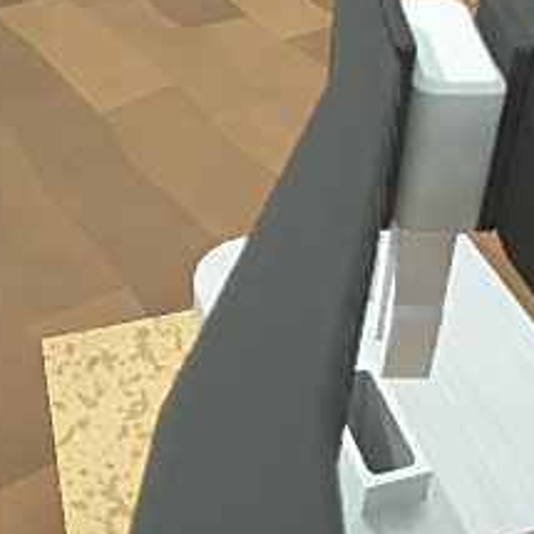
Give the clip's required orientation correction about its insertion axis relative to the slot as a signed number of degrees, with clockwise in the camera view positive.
-16°
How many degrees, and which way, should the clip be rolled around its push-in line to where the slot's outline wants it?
16° counterclockwise.
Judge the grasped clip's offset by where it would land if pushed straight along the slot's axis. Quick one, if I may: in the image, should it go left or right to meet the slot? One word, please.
left
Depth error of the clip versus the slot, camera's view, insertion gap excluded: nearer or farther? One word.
nearer
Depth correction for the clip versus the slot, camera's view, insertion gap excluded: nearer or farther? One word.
farther
